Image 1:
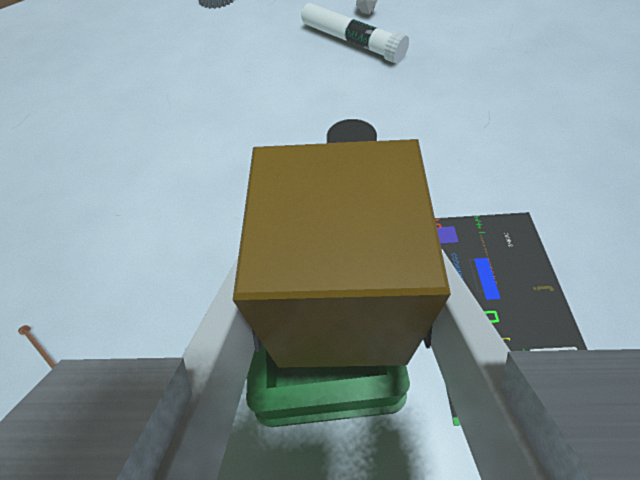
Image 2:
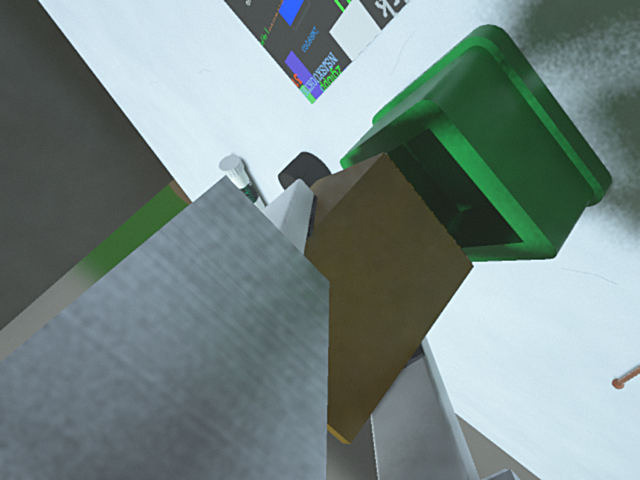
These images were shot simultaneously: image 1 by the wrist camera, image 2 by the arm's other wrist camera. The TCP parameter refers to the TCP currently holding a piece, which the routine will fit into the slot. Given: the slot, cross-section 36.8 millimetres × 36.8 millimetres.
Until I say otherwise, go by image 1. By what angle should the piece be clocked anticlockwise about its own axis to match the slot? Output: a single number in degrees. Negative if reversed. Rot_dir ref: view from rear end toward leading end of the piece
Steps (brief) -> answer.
Across its leading end, its midline runs from (285, 307) to (396, 305)
Matched to the slot, that would run from (285, 312) to (395, 300)
So it's rolled about 5° clockwise
Final answer: 5
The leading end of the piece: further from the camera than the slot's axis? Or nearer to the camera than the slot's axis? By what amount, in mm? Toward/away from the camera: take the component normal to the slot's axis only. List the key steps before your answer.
Image 1: leading end at (340, 306), slot at (321, 323)
Image 2: leading end at (388, 216), slot at (429, 201)
Let g be the gap along the axis, d the offset away from image 1's camera, and s the offset to the right in image 1
s ≈ 6.5 mm
In image 1 it looks 3.7 mm out along the axis: 0.33 g + 0.94 d - 0.08 s = 3.7
In image 2 it looks 9.3 mm out along the axis: 0.84 g + 0.5 d - 0.2 s = 9.3
Solving: g = 12.6 mm, d = 0.1 mm
Final answer: Further, 0.1 mm
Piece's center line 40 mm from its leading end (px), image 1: (337, 234)
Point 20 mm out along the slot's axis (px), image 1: (317, 299)
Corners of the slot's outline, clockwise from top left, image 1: (264, 279), (367, 267), (387, 374), (266, 388)
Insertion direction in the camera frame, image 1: [0.06, 0.53, 0.85]
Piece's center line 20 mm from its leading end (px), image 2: (342, 271)
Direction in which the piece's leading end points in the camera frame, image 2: [0.64, -0.71, 0.30]
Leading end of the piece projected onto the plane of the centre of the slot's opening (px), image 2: (414, 185)
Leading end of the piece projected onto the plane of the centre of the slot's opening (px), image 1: (340, 320)
